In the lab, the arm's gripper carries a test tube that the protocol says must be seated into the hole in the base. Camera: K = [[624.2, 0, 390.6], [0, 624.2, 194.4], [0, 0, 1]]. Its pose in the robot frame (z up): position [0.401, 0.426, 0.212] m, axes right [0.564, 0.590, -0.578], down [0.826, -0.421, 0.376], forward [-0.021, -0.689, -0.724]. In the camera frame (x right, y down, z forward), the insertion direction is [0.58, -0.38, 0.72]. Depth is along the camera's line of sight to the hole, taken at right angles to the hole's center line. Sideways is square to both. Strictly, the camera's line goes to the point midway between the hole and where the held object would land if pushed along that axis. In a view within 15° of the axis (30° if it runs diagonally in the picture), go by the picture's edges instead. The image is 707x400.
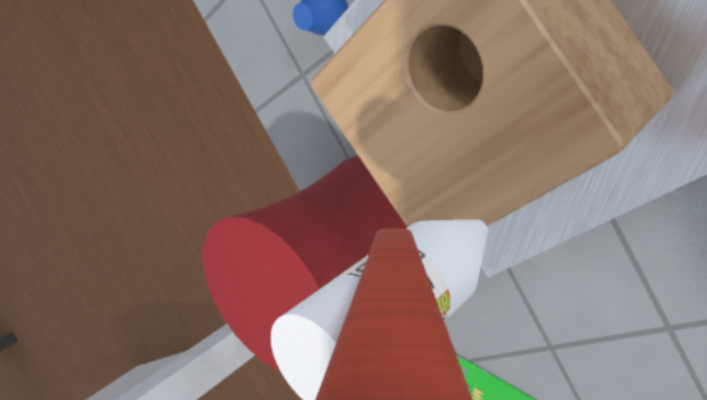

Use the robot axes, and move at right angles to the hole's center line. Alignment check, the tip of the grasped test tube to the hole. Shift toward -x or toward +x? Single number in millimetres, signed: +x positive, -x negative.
-35.6
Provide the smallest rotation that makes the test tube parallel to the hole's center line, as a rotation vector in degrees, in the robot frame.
[-1, 1, 0]
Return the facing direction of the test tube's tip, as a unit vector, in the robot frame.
[0.02, 0.02, -1.00]
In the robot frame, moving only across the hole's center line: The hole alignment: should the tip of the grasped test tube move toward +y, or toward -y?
+y
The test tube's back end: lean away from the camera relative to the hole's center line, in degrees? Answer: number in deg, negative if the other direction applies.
1
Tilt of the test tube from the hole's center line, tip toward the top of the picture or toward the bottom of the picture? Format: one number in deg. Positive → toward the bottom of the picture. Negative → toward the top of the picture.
1
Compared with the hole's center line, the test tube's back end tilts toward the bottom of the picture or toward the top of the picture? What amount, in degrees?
up, 1°
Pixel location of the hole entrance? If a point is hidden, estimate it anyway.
(442,70)
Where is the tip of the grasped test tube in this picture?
(478,229)
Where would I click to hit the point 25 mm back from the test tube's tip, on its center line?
(418,278)
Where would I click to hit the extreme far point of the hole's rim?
(415,92)
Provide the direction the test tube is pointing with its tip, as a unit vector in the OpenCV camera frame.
[0.60, -0.37, 0.71]
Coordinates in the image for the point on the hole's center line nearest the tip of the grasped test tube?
(420,80)
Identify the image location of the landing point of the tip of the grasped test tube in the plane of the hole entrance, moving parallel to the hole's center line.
(497,212)
